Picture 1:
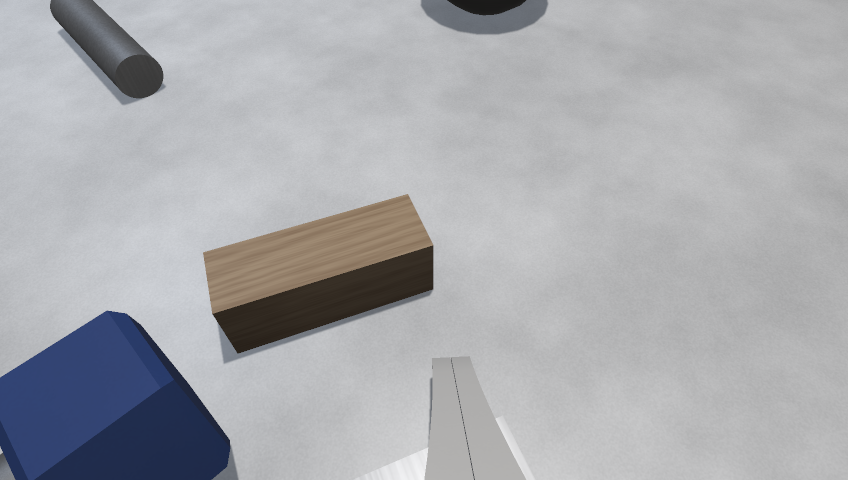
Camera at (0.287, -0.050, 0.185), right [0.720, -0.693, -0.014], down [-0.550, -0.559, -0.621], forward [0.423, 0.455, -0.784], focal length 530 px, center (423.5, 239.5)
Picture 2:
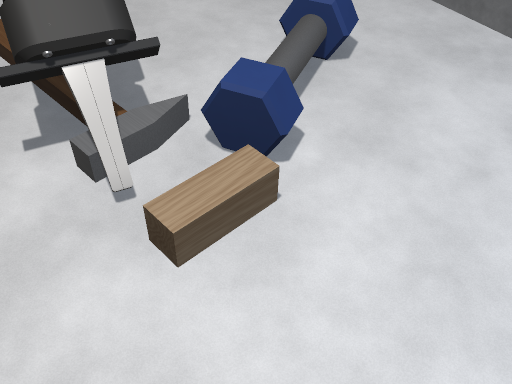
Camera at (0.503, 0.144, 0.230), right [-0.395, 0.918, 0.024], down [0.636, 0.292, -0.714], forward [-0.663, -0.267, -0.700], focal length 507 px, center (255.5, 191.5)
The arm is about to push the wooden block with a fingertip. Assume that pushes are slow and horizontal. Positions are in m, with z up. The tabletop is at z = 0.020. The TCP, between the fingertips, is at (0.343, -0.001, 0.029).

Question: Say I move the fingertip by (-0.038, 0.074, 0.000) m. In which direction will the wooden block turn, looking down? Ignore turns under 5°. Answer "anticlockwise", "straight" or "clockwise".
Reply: clockwise
